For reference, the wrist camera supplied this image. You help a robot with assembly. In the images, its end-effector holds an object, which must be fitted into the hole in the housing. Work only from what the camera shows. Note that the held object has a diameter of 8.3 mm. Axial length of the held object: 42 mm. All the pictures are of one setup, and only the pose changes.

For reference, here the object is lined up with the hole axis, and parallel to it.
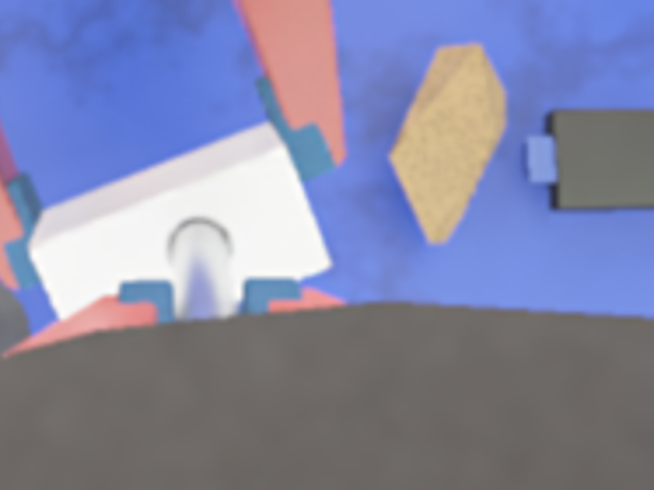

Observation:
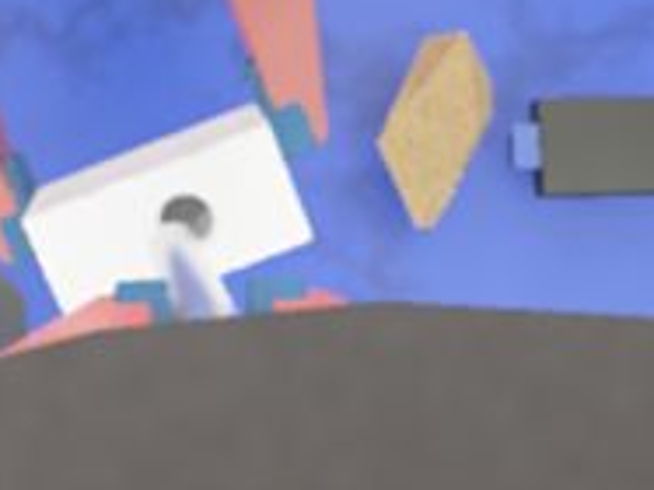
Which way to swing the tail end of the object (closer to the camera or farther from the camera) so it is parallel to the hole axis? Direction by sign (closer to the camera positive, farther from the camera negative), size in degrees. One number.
+1
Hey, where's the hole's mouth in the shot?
x=186, y=221
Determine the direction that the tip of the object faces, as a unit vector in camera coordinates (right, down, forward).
[-0.08, -0.23, 0.97]

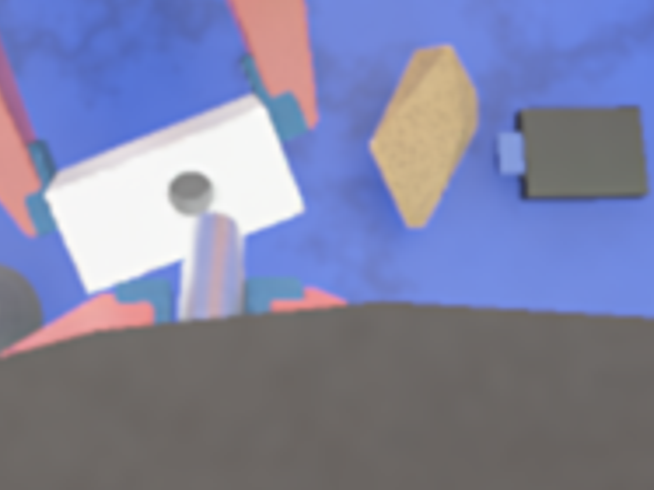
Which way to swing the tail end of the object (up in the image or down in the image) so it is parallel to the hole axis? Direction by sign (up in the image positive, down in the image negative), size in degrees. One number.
+7
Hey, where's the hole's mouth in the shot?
x=191, y=194
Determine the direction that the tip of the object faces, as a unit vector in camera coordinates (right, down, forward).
[0.10, -0.30, 0.95]

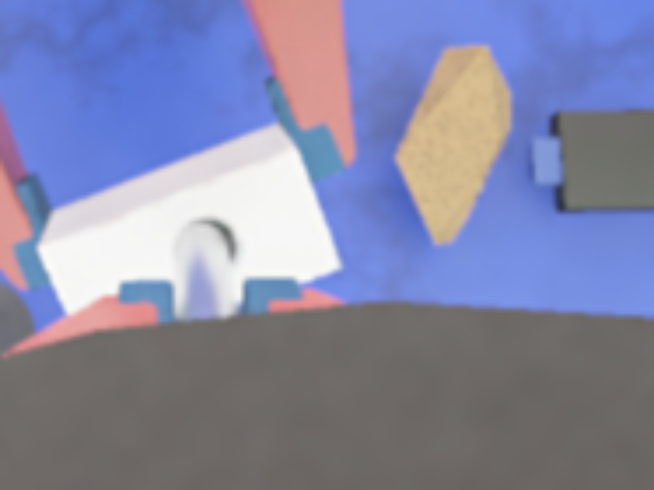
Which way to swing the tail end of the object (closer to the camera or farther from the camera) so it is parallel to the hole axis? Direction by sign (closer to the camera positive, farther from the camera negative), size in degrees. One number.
0
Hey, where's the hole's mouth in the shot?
x=209, y=249
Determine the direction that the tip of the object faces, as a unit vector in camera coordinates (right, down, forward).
[0.04, -0.22, 0.97]

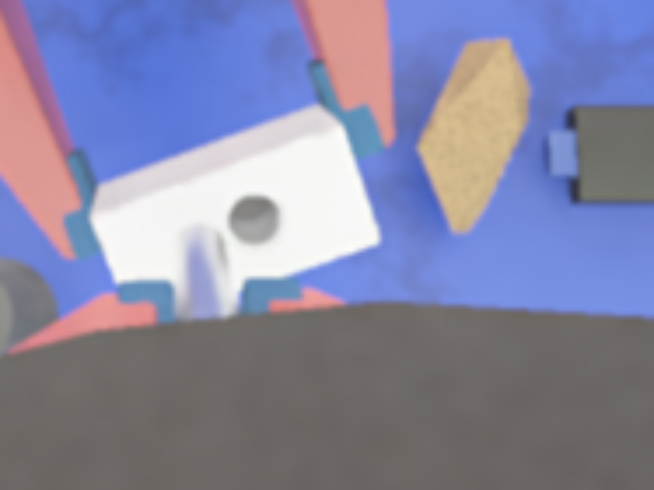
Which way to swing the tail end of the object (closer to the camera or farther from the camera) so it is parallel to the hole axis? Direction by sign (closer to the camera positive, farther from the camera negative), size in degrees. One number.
0
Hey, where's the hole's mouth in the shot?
x=255, y=221
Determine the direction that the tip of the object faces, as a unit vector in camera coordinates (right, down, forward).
[0.04, -0.22, 0.97]

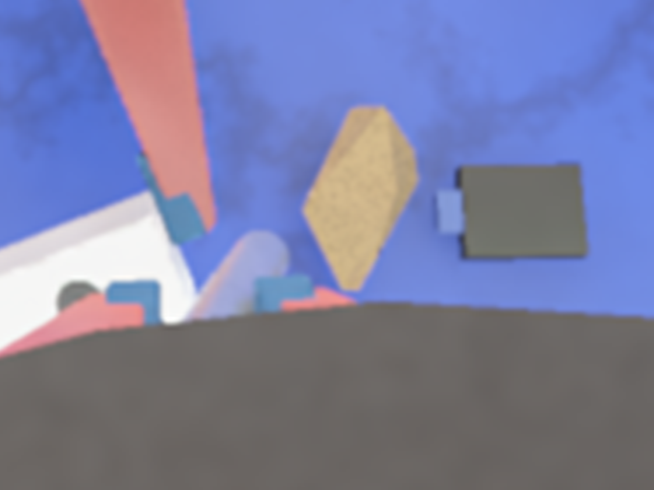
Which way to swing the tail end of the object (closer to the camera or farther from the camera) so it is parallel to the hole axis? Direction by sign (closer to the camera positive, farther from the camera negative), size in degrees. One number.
-1
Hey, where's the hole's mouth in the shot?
x=79, y=305
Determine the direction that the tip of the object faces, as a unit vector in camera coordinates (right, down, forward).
[0.32, -0.18, 0.93]

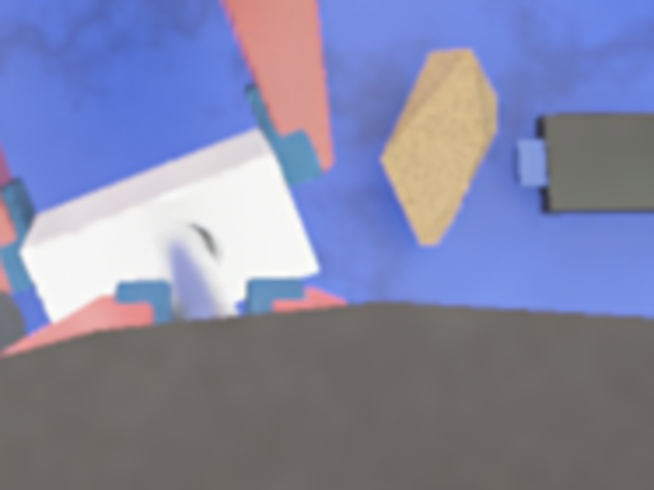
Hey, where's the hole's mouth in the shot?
x=188, y=252
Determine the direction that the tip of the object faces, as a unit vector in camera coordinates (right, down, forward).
[-0.06, -0.22, 0.97]
